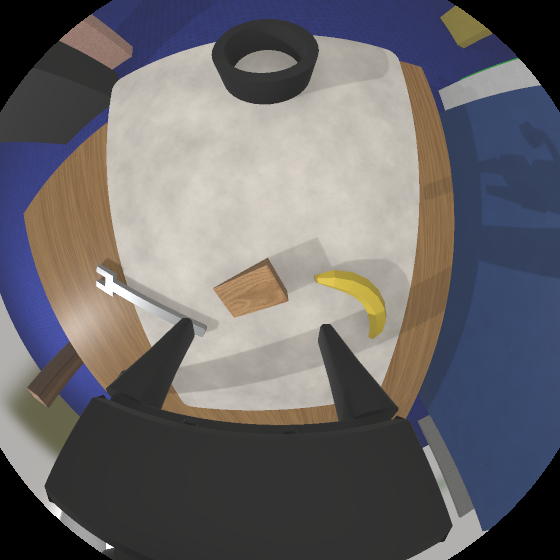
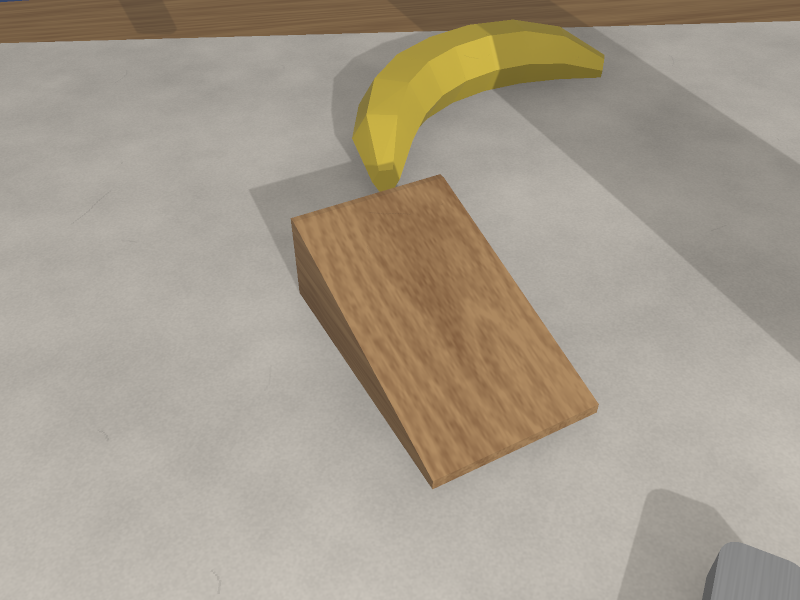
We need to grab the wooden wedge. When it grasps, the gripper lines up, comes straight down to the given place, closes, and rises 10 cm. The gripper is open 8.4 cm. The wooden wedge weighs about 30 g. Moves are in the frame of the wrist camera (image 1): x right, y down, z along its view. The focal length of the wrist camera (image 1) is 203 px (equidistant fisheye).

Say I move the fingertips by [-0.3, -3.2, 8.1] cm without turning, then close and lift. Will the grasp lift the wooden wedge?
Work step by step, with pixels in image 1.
Open fingertips: [221, 280] and [302, 283]
Their height above the table: 2.2 cm
Way in: clear.
The fingers overlap it by 0.4 cm from their tips.
They meet a corner or a slope.
That's too steep for friction to hold.
Answer: No.

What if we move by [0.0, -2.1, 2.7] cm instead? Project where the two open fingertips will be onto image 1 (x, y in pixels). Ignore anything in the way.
[206, 294] and [313, 298]

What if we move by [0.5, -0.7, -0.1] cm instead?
[199, 318] and [327, 322]

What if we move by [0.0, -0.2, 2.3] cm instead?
[204, 319] and [313, 323]

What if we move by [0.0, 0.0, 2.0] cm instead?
[203, 322] and [314, 326]
